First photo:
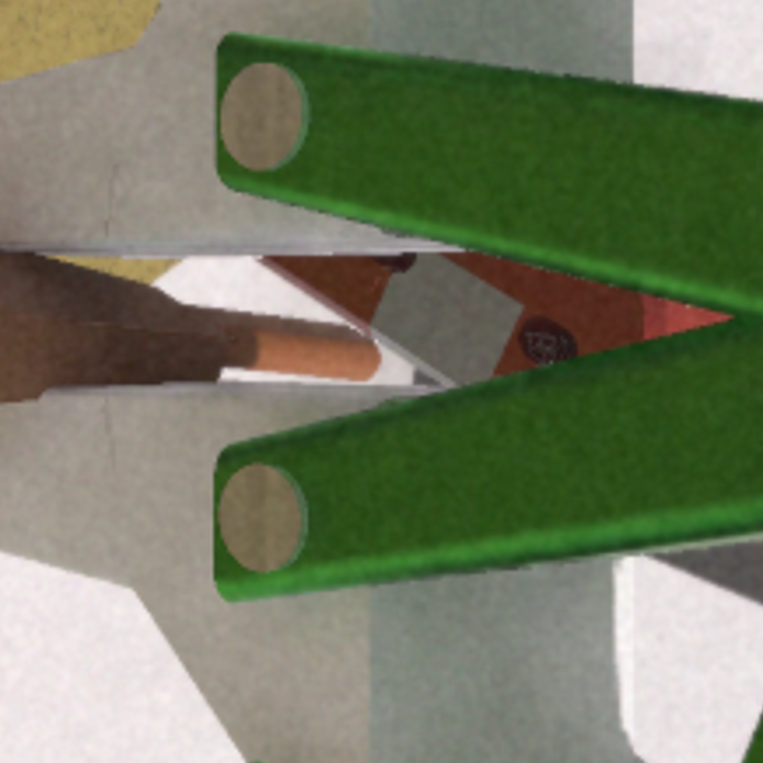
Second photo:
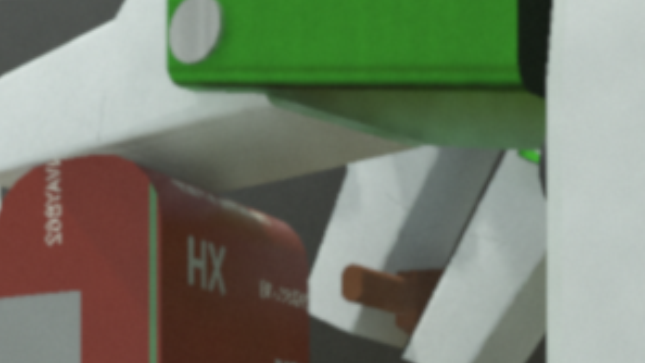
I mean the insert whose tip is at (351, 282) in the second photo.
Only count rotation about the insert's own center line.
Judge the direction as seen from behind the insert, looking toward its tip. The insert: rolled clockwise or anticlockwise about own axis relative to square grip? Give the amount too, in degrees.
clockwise, 26.6°

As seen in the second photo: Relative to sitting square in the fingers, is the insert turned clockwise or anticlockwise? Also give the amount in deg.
anticlockwise, 26.6°

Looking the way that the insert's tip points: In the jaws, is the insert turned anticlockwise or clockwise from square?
clockwise
